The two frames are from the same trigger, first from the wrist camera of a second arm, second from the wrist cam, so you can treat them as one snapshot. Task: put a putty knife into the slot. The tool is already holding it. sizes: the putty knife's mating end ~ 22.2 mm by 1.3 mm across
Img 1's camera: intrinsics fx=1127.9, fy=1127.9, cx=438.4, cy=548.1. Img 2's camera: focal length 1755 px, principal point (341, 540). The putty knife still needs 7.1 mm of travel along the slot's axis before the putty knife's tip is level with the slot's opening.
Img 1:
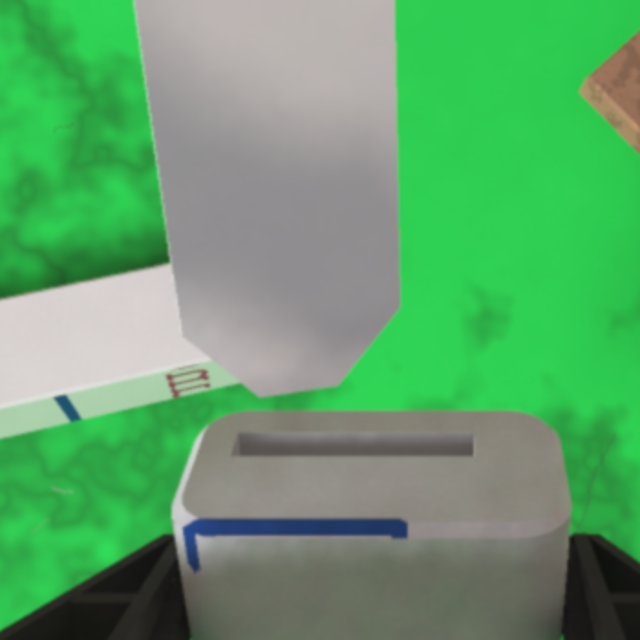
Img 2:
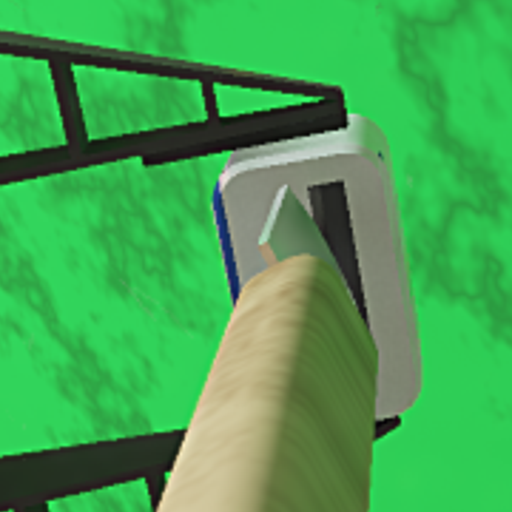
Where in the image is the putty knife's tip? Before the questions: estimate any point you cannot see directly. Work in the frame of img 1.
(298, 390)

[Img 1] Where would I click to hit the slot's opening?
(354, 444)

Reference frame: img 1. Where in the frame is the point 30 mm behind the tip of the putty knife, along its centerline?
(274, 88)

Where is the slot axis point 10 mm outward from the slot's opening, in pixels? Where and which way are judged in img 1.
(350, 360)

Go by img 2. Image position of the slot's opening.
(341, 273)

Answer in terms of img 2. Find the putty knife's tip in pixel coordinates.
(326, 248)

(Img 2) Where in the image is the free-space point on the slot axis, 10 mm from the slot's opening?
(340, 290)

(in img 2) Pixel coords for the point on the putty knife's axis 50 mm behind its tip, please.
(306, 343)

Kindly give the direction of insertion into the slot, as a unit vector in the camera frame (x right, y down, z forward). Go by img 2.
[0.02, -0.36, 0.93]

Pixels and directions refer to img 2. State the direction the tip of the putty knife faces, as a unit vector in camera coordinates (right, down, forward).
[0.04, -0.37, 0.93]

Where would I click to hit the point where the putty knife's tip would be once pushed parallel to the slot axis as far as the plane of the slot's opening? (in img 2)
(327, 237)

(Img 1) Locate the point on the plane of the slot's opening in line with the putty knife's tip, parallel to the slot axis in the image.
(303, 449)

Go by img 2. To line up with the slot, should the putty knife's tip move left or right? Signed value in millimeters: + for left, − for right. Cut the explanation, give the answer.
-2.0

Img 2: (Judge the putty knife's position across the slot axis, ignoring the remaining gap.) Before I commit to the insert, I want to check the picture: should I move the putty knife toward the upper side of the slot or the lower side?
Move it toward the lower side in the picture.

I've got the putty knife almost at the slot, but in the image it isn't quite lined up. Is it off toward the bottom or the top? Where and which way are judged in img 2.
top

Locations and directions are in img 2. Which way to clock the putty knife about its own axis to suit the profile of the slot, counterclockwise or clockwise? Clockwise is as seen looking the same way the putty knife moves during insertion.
Clockwise

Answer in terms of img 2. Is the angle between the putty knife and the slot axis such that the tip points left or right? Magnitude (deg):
Right, 1 degree

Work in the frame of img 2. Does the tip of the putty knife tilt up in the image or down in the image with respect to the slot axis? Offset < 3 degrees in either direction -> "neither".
neither
